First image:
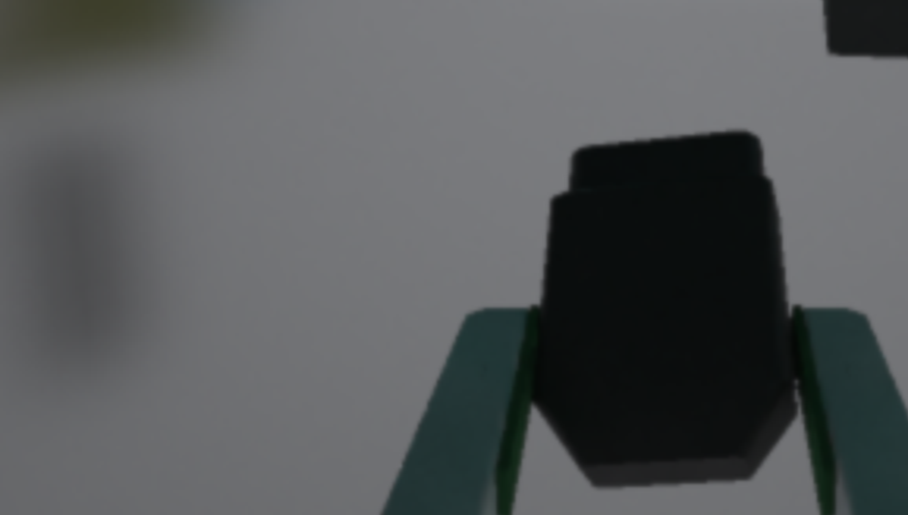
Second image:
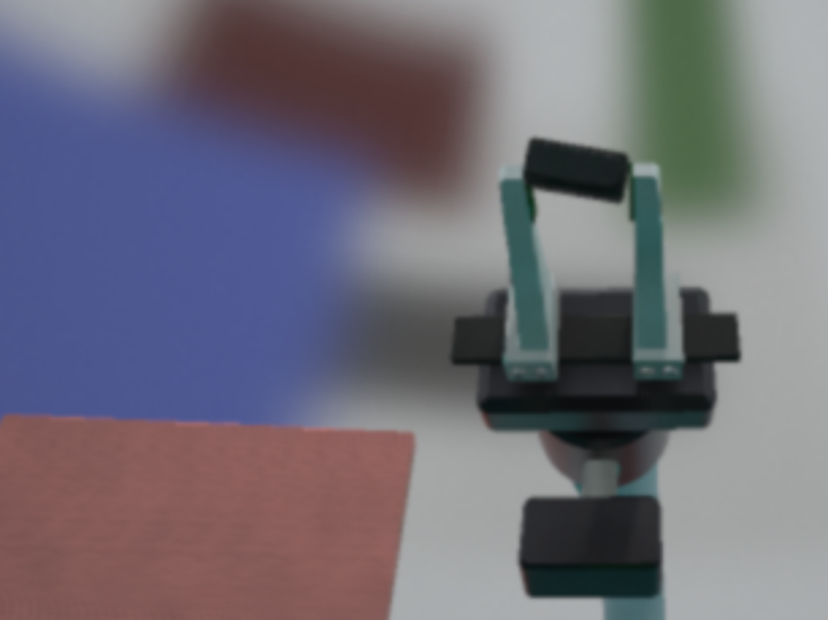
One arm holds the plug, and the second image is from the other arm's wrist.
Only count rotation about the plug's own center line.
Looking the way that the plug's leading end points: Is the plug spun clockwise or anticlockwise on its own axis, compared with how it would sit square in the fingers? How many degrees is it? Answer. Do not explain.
11° anticlockwise
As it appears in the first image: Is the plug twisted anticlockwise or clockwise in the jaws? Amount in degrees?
11° anticlockwise
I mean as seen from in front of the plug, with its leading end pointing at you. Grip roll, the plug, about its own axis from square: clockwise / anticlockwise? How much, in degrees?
11° clockwise
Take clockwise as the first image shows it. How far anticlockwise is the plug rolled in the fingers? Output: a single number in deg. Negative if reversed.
11
